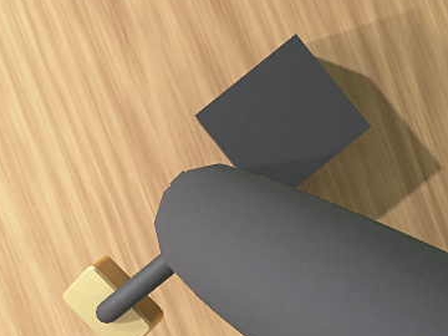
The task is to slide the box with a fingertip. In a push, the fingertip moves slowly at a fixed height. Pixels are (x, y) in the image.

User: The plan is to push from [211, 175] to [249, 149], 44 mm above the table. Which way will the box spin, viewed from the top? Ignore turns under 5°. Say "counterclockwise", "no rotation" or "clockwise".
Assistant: no rotation
